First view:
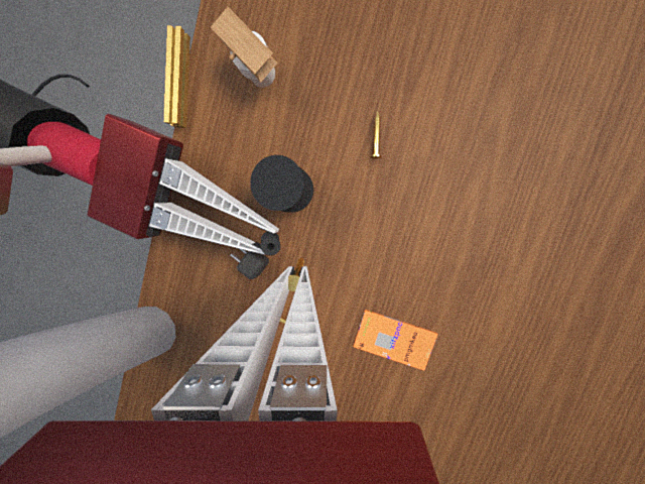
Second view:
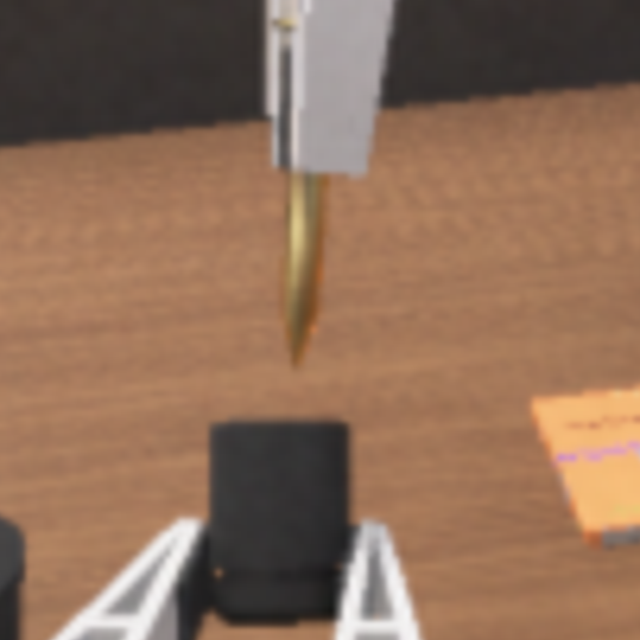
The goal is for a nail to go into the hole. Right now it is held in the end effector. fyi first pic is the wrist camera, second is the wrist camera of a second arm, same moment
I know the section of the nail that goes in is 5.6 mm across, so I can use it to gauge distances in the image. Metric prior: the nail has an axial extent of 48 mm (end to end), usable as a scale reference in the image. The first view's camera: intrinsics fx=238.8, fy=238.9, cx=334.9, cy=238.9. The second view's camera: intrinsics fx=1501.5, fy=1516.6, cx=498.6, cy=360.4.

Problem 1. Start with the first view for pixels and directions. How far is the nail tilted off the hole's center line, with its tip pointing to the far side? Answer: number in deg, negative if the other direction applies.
+3
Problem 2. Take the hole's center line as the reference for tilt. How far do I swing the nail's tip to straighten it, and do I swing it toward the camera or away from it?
3°, toward the camera
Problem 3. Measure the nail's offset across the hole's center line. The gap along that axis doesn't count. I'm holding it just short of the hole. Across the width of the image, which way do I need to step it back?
To the left.
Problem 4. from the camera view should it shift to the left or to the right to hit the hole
to the left
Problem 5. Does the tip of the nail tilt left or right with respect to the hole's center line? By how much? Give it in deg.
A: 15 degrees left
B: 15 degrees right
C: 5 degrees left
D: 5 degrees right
B
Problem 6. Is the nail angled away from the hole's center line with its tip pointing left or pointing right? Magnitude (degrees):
Right, 15 degrees
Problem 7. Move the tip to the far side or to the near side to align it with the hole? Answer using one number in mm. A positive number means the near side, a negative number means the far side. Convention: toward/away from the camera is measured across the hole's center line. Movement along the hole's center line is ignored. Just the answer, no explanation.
+13.5
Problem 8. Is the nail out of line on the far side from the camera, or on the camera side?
On the far side from the camera, 13.5 mm.
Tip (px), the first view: (302, 257)
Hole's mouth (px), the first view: (270, 246)
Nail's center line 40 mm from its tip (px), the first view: (295, 278)
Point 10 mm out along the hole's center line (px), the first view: (271, 250)
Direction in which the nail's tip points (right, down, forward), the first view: [-0.01, -0.30, 0.95]
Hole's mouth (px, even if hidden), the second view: (280, 423)
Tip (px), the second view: (296, 368)
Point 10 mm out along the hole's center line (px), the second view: (280, 342)
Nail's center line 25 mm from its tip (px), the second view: (307, 190)
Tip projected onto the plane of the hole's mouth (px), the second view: (296, 438)
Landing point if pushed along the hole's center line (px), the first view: (300, 253)
